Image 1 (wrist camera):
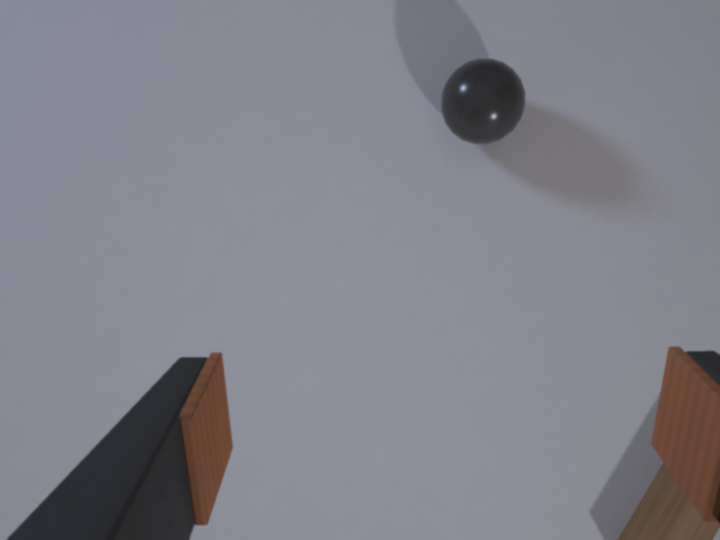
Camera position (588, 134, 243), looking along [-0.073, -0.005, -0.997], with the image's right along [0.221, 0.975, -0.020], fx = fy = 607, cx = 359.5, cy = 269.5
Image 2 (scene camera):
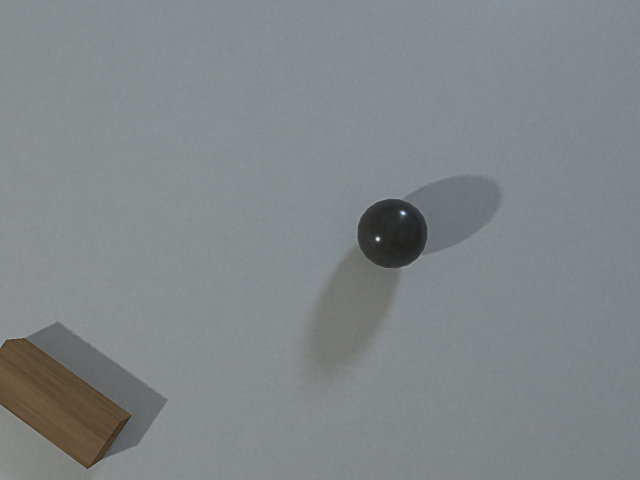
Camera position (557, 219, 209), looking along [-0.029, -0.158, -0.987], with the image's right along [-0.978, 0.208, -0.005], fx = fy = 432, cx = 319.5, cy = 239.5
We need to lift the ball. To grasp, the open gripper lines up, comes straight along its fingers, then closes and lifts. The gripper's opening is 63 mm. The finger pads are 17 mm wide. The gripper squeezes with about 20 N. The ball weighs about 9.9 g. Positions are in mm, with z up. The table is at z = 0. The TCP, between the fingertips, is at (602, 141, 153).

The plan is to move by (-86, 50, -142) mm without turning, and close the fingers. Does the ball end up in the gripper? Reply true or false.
true

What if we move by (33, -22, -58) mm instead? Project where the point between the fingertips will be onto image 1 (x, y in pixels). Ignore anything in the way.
(353, 520)

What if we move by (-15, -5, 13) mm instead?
(388, 307)

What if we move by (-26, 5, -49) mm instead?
(414, 253)

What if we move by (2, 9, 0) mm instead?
(503, 399)
